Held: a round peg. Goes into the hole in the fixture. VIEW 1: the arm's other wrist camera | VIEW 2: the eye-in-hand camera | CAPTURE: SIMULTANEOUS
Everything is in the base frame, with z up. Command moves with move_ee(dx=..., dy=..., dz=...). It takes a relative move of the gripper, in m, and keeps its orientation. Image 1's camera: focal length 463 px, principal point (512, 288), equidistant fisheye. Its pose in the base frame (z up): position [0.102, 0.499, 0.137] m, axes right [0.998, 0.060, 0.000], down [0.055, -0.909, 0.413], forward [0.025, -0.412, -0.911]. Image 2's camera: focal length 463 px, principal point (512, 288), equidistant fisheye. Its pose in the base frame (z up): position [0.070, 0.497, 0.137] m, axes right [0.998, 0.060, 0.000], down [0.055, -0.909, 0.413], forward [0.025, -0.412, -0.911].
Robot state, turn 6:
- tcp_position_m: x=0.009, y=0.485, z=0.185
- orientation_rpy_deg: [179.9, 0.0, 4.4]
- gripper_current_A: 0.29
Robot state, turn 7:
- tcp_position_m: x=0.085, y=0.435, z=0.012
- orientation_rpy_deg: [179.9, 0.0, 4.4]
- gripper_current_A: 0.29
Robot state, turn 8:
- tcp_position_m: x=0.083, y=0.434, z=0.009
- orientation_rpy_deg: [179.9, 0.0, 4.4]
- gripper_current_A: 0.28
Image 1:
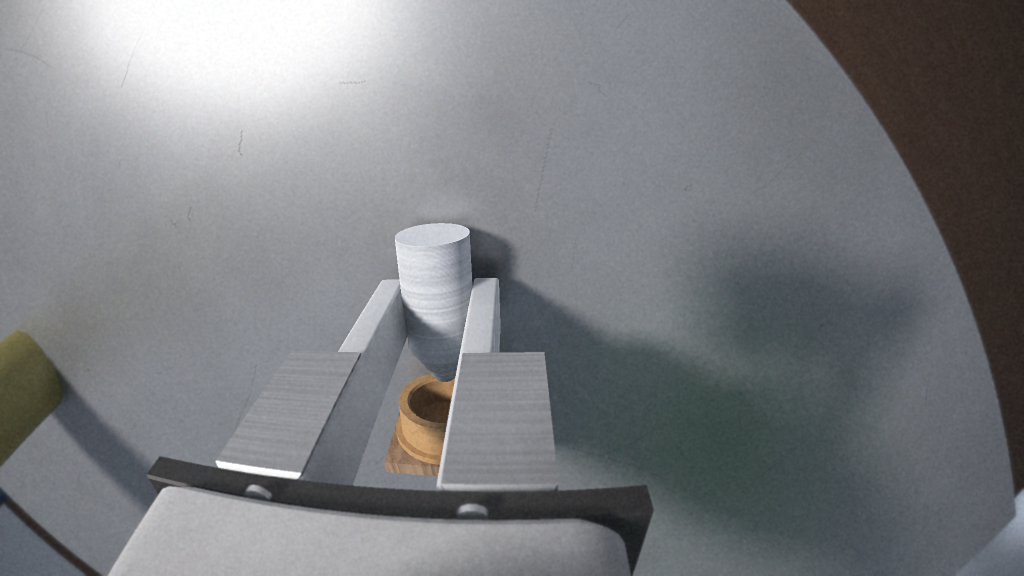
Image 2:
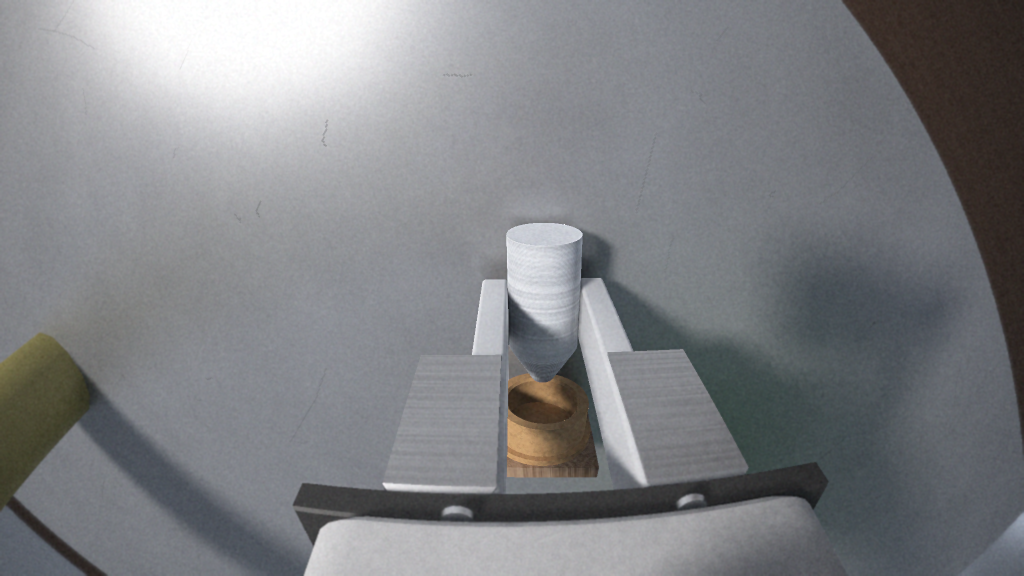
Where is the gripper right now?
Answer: x=0.083, y=0.434, z=0.009

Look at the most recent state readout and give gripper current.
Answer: 0.28 A

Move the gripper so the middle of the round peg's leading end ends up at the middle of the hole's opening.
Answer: move_ee(dx=0.000, dy=-0.006, dz=0.005)

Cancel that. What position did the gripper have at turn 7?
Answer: x=0.085, y=0.435, z=0.012
